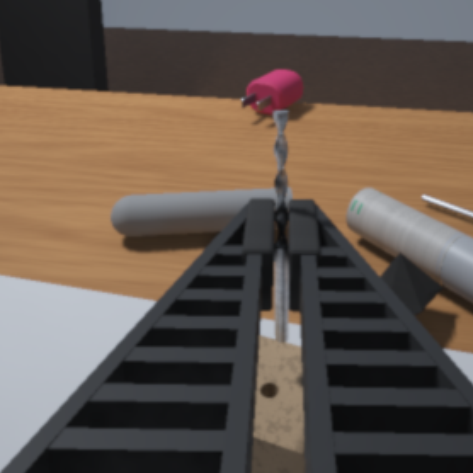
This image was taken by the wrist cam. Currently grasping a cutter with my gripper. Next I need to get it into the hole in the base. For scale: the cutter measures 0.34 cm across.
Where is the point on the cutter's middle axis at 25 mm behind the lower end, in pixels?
[281, 253]
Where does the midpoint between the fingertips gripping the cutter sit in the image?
[281, 225]
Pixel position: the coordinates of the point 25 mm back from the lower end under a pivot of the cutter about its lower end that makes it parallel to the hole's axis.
[283, 253]
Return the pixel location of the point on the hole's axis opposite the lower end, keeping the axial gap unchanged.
[269, 357]
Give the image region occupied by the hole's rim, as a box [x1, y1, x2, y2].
[260, 382, 278, 397]
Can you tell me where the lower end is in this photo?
[281, 339]
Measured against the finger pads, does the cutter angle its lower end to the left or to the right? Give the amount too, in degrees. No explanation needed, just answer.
right, 1.0°
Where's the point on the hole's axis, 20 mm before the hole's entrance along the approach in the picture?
[270, 322]
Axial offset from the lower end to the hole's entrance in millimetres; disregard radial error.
10.0 mm
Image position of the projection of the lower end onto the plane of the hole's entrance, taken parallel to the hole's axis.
[281, 371]
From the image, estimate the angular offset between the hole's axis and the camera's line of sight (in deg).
44.3°
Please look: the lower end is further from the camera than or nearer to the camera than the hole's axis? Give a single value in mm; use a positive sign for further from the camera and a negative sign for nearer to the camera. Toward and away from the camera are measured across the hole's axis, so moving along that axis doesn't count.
+6.0
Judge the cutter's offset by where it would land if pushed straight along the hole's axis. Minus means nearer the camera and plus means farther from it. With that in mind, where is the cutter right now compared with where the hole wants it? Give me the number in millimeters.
+6.0 mm
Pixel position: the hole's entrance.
[269, 390]
